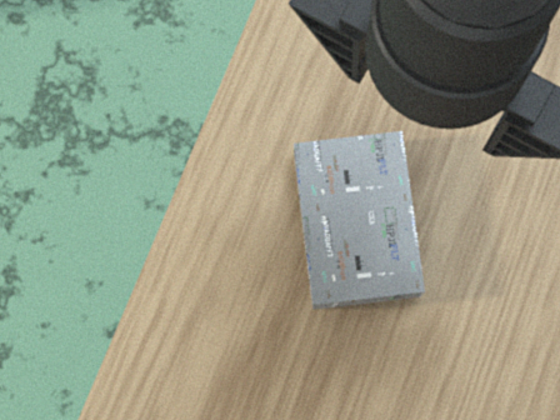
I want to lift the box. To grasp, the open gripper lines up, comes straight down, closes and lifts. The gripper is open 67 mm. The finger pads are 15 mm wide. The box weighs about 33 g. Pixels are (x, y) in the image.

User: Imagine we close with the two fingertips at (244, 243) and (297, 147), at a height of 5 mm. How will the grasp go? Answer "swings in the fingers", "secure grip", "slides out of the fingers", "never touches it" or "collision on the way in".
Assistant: collision on the way in
